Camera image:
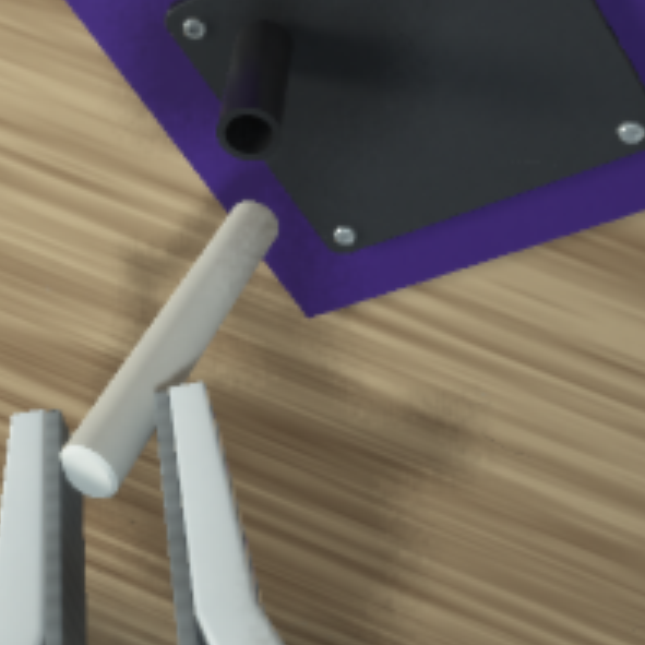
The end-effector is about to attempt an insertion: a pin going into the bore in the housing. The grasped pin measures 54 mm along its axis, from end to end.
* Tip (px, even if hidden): (256, 220)
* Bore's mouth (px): (248, 134)
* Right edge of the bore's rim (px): (272, 138)
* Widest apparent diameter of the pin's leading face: 43 px
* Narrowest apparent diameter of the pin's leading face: 32 px
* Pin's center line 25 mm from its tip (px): (189, 320)
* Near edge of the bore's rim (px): (251, 115)

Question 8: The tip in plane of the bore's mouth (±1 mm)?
No
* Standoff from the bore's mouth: 23.2 mm
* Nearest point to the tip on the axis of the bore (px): (234, 221)
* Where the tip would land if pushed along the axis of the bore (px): (268, 133)
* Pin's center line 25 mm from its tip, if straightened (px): (239, 342)

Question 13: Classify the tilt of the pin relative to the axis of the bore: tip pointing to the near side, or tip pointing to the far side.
Far side

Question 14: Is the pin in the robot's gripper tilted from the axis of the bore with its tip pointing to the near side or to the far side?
Far side

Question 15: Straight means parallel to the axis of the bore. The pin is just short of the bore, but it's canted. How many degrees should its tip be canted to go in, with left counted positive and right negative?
+16°

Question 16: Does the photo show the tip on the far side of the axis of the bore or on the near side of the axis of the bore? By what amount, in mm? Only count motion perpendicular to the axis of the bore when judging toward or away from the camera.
0.9 mm to the near side

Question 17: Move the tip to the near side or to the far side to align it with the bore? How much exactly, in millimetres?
0.9 mm to the far side
